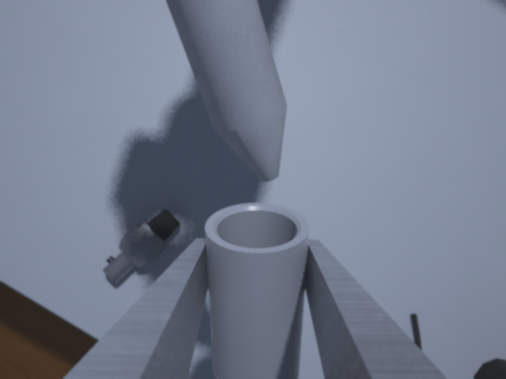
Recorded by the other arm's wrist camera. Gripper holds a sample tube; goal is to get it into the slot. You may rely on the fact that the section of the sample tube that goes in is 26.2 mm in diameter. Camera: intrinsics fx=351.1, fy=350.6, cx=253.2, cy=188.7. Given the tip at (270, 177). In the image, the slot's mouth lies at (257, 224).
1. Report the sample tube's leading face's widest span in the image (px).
18 px
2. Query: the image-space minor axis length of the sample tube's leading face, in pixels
6 px
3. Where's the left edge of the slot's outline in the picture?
(217, 223)
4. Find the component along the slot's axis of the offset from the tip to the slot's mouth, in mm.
12 mm
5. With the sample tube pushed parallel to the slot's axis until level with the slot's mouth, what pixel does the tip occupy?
(269, 206)
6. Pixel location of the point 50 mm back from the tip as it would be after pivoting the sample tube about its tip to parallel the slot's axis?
(273, 28)
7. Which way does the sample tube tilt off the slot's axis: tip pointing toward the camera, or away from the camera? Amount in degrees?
Away, 1°
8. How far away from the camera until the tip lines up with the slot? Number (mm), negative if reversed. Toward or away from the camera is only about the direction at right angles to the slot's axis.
-15
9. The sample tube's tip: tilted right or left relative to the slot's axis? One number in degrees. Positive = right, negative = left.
18
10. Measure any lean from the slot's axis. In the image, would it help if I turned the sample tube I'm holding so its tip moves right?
No
